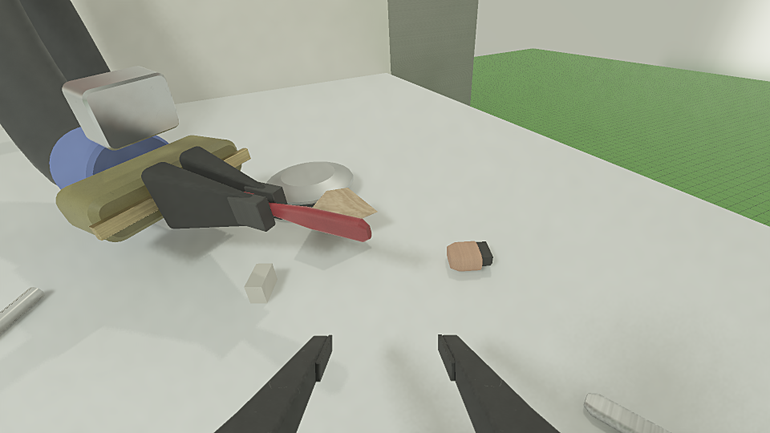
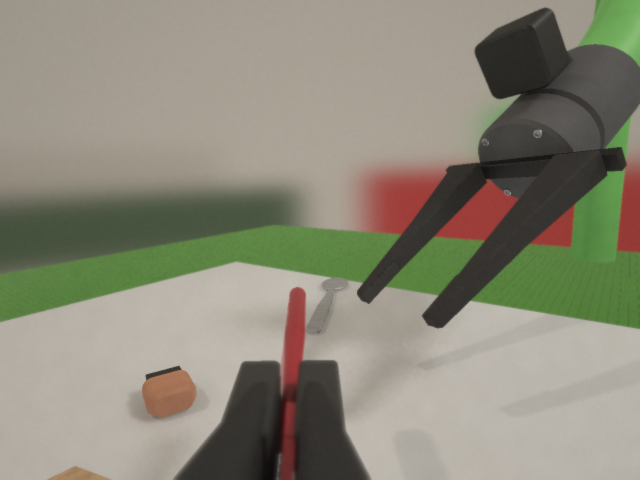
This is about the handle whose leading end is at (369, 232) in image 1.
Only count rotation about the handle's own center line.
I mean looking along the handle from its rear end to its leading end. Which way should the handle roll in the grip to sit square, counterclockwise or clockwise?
counterclockwise
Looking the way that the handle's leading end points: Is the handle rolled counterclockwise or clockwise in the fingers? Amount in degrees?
clockwise, 7°
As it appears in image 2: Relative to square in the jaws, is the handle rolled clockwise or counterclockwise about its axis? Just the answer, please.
clockwise
